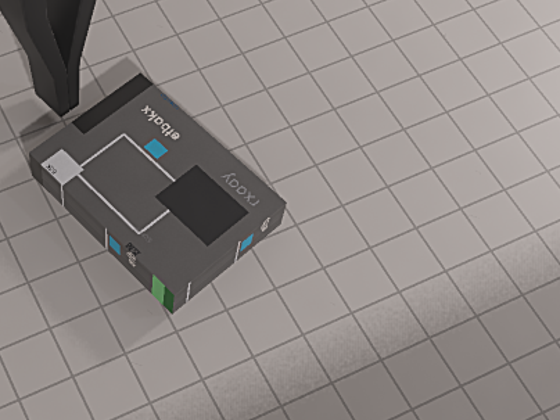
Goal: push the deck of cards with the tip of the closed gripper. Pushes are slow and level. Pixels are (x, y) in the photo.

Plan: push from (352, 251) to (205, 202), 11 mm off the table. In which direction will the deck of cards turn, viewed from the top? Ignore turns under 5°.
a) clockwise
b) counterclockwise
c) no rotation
c
